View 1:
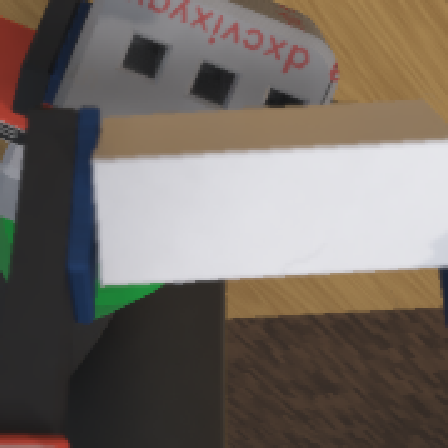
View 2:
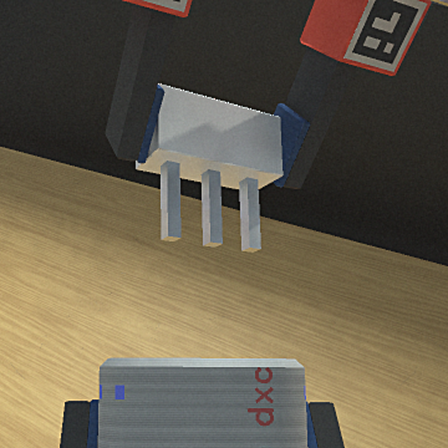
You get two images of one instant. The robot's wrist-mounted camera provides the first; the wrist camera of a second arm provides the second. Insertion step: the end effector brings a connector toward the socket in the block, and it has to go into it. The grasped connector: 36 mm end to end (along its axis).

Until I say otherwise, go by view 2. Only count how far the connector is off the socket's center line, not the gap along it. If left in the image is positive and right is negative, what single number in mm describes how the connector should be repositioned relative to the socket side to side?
+2.9 mm
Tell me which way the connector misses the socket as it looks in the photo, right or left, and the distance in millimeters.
Right, 2.9 millimeters
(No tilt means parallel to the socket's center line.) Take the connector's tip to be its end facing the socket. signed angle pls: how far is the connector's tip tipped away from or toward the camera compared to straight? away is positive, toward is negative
-2°
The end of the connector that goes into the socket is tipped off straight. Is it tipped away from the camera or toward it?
toward
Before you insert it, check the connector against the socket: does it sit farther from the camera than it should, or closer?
Farther
